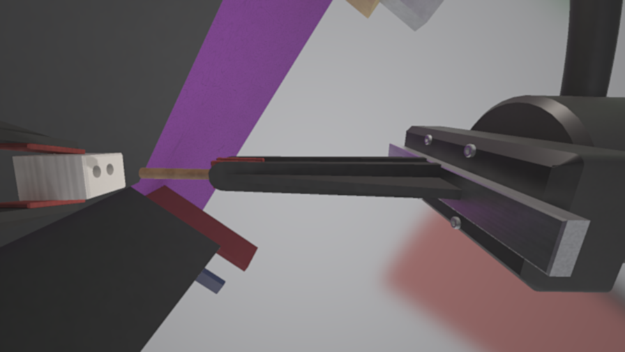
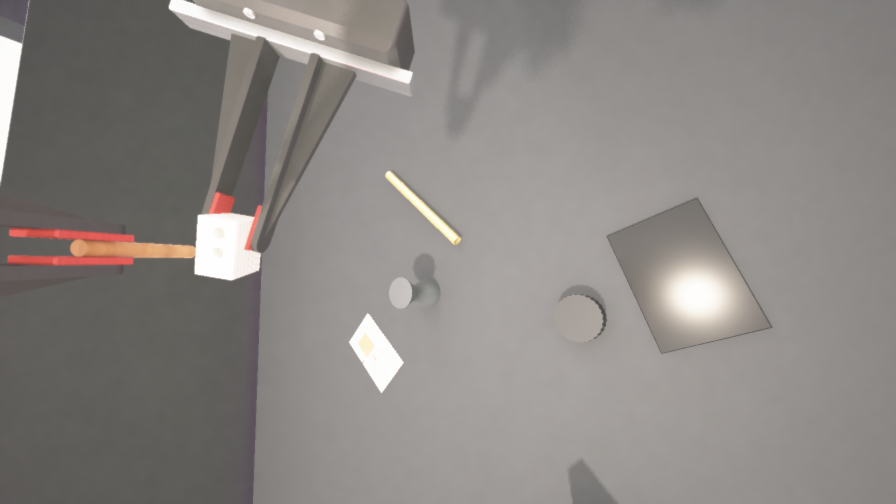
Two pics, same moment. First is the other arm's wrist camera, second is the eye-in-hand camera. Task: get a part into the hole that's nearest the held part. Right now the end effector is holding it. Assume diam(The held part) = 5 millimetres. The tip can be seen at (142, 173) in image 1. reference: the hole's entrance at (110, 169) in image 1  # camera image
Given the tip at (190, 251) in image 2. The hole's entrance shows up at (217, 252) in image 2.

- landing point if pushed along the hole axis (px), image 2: (214, 247)
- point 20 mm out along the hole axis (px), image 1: (157, 168)
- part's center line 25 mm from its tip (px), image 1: (196, 174)
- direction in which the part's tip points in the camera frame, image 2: [0.02, 0.02, 1.00]
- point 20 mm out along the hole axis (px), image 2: (184, 260)
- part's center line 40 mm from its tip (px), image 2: (92, 248)

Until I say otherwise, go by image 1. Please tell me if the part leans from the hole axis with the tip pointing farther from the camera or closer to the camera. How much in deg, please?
farther, 9.7°

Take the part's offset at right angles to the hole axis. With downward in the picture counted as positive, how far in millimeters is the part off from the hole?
+2 mm

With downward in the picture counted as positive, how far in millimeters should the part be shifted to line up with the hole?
-2 mm

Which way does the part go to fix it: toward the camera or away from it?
Away from the camera, 2 mm.

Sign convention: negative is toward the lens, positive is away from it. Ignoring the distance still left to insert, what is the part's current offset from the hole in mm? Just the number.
-2

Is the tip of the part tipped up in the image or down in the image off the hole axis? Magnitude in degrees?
up, 2.2°
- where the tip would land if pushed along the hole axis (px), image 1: (107, 173)
